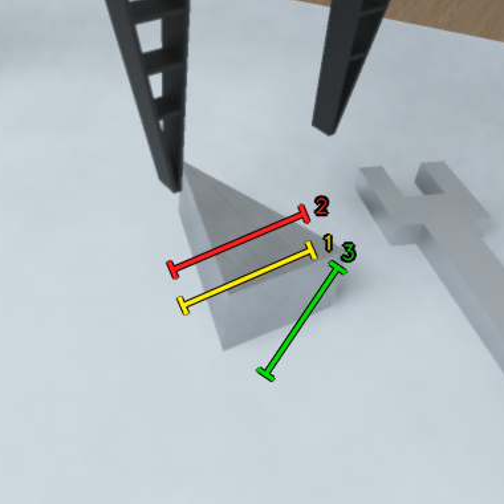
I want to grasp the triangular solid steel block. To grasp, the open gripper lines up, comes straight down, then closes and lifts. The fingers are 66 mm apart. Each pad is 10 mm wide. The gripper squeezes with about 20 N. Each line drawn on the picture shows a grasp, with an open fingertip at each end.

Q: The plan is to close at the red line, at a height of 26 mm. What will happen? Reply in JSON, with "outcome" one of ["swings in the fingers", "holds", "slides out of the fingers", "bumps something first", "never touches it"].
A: {"outcome": "holds"}
